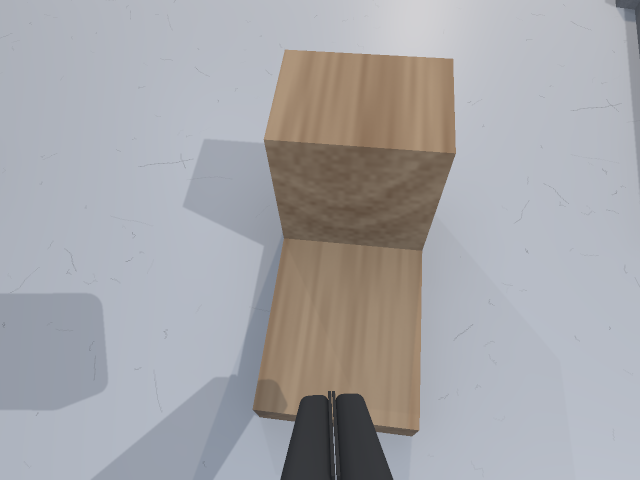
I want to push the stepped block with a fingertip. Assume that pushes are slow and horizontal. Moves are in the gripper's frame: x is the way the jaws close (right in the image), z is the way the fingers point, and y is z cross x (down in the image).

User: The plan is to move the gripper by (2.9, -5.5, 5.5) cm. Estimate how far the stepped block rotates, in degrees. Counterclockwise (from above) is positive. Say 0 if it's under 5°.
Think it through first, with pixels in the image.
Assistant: The push goes from (332, 408) to (408, 153).
In the image, it goes mostly up.
The center of mass is at (354, 215). Projected to the push's height, it's at (356, 175).
The push's line passes right of the center of mass.
Pushing up, right of the center of mass, turns it counterclockwise.
Answer: 21

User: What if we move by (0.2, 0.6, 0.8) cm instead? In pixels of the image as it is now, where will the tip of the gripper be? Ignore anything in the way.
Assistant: (341, 408)

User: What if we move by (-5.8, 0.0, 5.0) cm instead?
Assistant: (160, 327)

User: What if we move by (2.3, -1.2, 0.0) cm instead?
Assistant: (428, 359)

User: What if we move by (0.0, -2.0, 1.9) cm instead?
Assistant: (327, 303)

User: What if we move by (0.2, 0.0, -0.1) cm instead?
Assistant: (339, 410)

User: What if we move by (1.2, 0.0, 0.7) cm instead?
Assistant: (378, 390)

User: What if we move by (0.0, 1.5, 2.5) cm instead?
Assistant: (331, 398)
